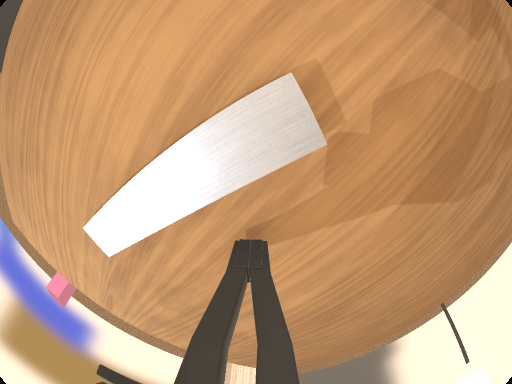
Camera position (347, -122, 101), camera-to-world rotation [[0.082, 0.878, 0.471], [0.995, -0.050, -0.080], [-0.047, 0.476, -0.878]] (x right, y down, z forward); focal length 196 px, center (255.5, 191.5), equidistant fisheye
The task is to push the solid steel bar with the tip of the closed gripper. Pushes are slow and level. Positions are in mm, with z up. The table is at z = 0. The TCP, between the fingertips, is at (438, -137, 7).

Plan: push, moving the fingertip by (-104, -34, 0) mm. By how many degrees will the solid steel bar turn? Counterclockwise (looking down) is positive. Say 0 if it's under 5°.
39
